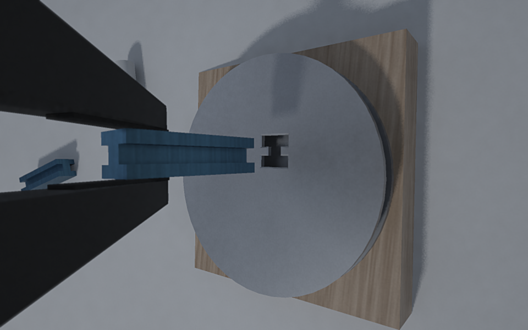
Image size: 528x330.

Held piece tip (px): (241, 155)
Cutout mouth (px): (273, 151)
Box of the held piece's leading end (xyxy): [229, 138, 254, 172]
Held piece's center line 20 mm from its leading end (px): (194, 155)
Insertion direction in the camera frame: [0.59, 0.01, 0.81]
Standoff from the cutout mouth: 19.0 mm
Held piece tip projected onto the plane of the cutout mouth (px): (273, 157)
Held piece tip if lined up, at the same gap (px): (241, 148)

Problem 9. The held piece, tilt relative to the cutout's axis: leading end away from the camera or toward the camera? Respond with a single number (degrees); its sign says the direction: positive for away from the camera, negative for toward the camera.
-2

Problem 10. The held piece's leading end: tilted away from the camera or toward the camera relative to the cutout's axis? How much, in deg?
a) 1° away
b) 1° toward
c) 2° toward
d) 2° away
c

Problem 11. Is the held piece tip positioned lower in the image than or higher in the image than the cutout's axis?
Lower

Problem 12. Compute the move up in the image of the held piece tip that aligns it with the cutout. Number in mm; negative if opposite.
+2.4

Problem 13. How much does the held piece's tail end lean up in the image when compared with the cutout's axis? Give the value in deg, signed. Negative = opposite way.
-1

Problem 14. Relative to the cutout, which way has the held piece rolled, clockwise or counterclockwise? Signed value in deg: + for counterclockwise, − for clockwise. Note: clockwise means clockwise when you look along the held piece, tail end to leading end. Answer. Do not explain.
+2
